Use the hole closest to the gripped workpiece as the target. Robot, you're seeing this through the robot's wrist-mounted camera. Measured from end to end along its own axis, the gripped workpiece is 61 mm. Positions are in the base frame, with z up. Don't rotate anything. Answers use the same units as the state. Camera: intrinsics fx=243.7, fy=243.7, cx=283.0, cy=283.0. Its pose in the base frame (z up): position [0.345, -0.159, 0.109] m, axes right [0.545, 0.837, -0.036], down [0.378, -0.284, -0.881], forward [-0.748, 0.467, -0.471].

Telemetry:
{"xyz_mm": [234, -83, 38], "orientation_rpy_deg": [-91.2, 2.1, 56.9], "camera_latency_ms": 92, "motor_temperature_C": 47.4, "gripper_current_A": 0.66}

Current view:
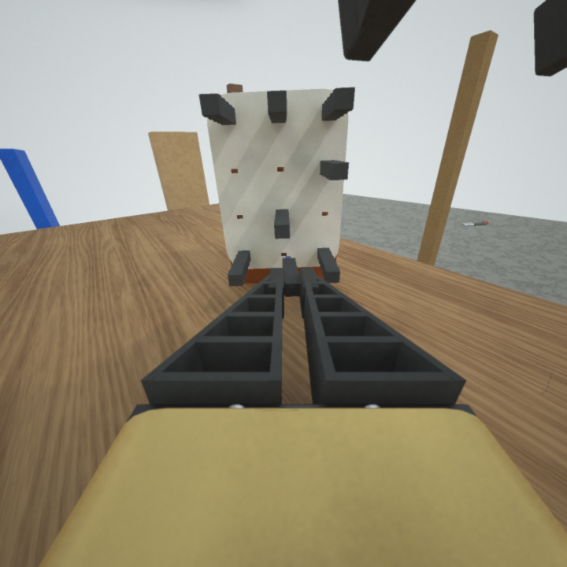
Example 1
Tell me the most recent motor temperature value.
47.4 C

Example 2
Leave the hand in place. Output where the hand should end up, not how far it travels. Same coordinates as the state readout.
[234, -83, 38]

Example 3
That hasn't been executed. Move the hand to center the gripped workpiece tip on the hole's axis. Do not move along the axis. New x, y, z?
[232, -86, 38]
